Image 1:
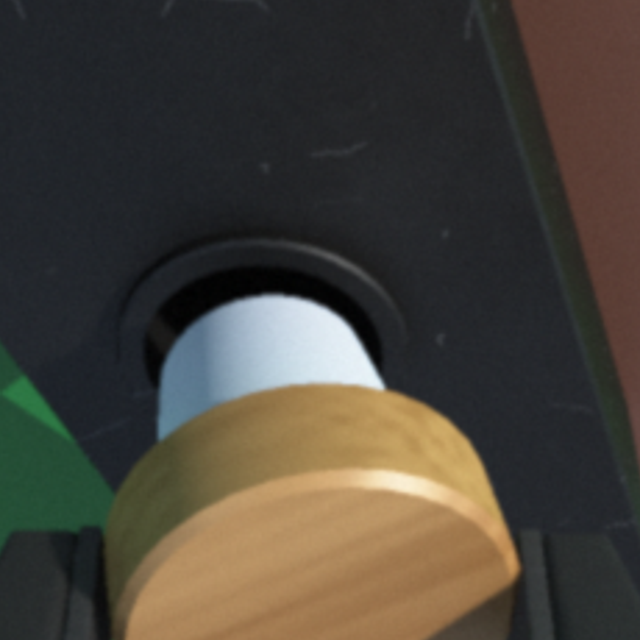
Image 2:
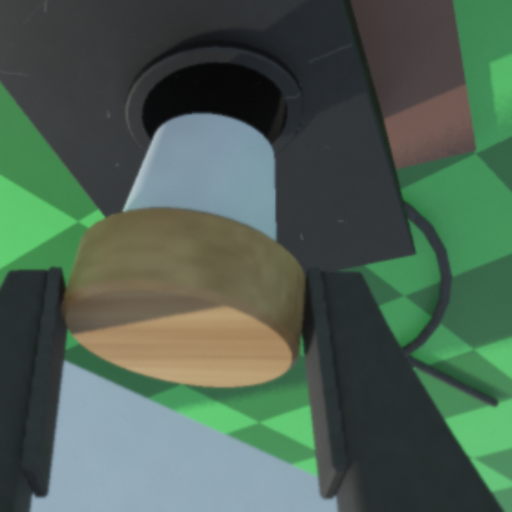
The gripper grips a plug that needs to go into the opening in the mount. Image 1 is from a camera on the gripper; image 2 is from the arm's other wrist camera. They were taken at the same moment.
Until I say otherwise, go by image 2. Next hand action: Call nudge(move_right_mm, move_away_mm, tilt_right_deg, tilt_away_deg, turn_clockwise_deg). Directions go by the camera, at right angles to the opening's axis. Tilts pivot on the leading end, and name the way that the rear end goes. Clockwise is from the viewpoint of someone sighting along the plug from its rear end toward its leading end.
nudge(0.4, -2.6, 10, -6, 0)
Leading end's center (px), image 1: (264, 383)
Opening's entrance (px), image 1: (263, 360)
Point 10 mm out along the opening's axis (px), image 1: (261, 426)
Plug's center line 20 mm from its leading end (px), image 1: (294, 511)
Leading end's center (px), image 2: (213, 153)
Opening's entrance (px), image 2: (214, 117)
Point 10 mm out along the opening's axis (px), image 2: (215, 158)
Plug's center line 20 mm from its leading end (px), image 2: (194, 251)
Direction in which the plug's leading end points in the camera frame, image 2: [0.18, -0.80, 0.58]
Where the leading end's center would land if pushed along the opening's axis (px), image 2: (212, 127)
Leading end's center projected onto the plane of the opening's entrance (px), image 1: (265, 342)
